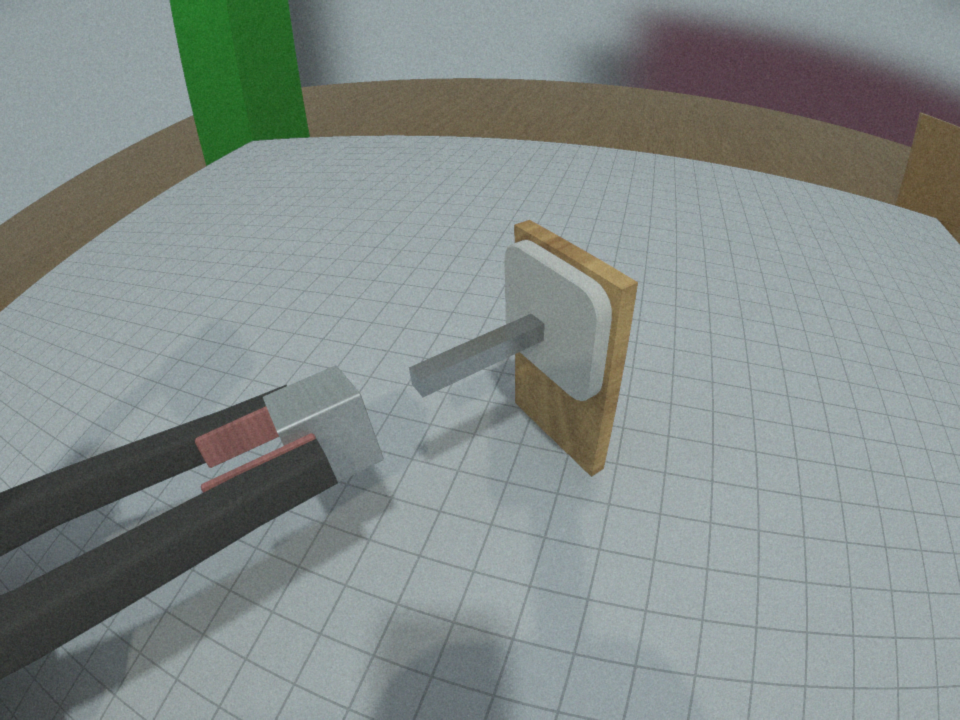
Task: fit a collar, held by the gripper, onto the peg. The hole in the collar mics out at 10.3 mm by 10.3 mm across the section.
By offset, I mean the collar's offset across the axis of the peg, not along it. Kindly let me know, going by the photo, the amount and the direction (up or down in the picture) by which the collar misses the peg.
Down, 0.6 mm
